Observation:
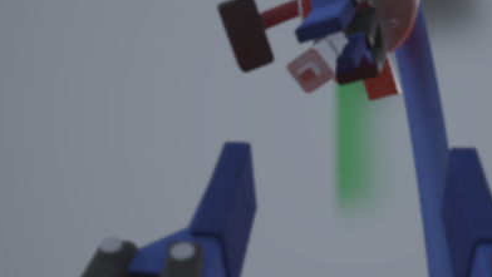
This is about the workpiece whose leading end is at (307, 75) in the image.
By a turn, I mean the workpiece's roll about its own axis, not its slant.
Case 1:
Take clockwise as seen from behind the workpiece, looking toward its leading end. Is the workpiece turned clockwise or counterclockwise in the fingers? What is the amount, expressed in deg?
19° clockwise
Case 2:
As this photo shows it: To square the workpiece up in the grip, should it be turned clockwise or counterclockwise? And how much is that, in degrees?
19° clockwise
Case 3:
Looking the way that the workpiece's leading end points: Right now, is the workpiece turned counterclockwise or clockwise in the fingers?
clockwise
